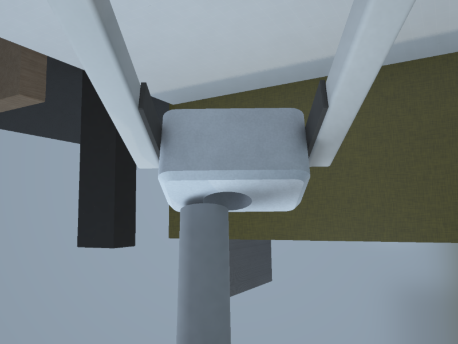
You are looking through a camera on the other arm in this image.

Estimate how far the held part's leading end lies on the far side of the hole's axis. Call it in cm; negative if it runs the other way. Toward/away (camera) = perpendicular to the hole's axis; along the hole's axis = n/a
+0.34
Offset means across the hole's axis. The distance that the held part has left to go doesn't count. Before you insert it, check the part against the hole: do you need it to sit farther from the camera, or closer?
Closer
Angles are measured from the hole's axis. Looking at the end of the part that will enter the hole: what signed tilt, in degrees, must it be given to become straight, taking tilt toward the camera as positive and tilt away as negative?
-4°
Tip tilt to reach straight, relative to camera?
4° away from the camera.
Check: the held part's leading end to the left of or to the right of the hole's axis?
left
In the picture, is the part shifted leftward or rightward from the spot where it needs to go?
It's shifted leftward.
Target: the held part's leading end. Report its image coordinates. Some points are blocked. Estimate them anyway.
(204, 210)
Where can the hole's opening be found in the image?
(227, 201)
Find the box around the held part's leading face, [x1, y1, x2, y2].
[180, 203, 228, 217]
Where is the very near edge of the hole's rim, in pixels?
(228, 191)
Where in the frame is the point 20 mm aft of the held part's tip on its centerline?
(204, 263)
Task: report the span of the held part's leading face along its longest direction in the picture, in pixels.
48 px
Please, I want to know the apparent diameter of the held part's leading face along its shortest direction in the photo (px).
14 px
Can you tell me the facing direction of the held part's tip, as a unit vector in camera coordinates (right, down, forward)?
[-0.02, -0.92, 0.39]
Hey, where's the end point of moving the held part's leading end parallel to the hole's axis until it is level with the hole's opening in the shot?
(204, 204)
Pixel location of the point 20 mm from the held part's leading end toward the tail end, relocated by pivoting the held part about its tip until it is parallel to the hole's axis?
(203, 262)
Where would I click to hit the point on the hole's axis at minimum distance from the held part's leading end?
(227, 207)
